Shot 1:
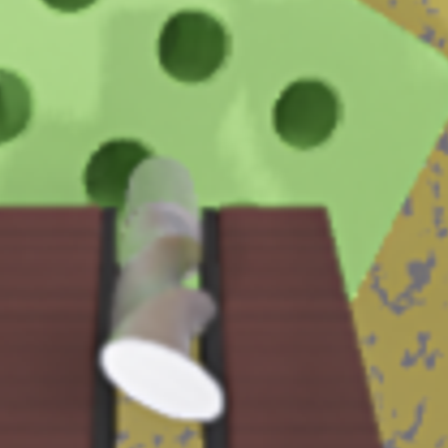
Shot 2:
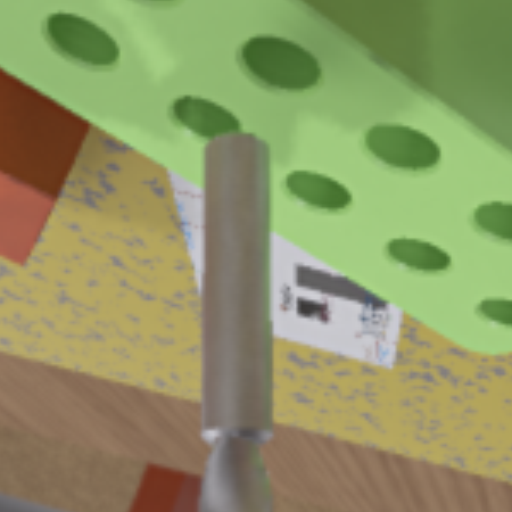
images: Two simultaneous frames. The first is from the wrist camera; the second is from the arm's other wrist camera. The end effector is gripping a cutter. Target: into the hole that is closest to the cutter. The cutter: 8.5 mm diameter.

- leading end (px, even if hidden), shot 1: (161, 187)
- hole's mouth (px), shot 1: (122, 177)
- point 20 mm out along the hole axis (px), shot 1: (168, 209)
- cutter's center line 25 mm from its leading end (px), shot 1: (161, 220)
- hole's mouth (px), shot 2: (279, 67)
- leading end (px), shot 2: (237, 144)
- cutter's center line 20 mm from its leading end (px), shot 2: (236, 294)
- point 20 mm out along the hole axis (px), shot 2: (229, 198)
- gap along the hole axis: 11.9 mm
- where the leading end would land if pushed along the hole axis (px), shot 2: (266, 68)
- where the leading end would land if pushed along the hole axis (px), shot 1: (133, 169)
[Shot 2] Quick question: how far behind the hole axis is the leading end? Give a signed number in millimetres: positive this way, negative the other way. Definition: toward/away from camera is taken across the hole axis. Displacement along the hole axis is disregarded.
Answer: 1.3
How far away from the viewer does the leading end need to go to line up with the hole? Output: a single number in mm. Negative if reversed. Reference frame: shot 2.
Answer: -1.3
